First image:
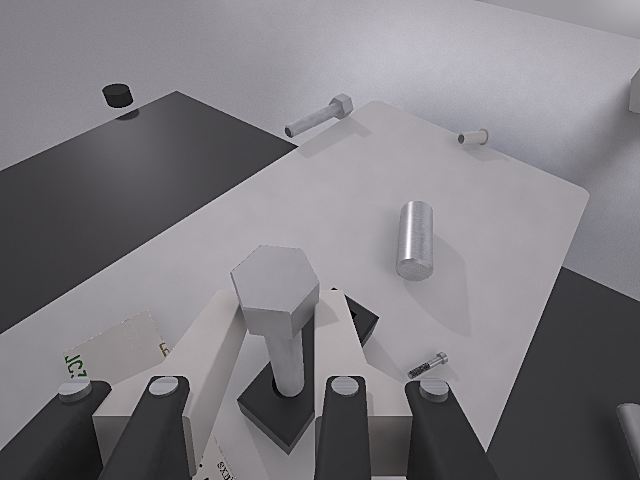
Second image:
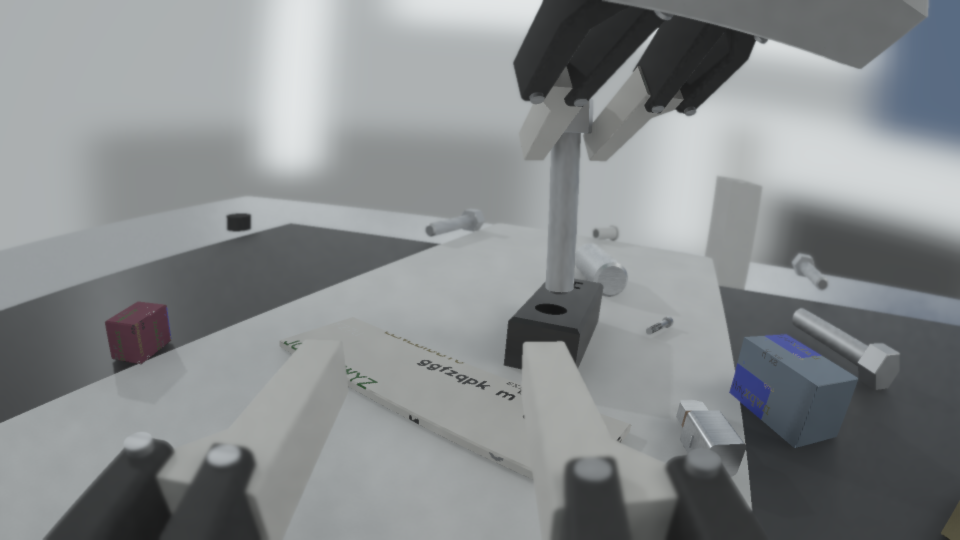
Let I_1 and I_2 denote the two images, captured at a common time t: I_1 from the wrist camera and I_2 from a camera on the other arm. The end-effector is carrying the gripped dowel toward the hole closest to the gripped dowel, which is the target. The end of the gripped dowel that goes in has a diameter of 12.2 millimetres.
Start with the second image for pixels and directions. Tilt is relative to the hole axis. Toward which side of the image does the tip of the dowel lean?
Right
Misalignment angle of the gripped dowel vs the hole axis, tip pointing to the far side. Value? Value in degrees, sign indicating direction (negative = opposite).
1.6
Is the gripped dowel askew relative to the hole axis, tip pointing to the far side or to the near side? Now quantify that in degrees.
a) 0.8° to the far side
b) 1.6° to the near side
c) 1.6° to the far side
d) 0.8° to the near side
c
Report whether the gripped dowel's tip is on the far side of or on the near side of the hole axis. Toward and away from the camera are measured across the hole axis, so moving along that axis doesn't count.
near side
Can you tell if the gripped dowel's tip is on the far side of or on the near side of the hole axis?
near side
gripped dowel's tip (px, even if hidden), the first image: [290, 383]
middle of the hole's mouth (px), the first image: [287, 382]
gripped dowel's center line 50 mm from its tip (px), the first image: [282, 332]
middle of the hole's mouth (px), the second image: [551, 309]
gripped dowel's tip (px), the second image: [559, 291]
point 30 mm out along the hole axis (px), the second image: [558, 243]
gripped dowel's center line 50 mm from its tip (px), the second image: [564, 175]
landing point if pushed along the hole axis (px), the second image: [556, 311]
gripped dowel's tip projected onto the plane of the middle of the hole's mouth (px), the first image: [290, 389]
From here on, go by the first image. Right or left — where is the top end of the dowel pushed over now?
It is pushed over to the left.
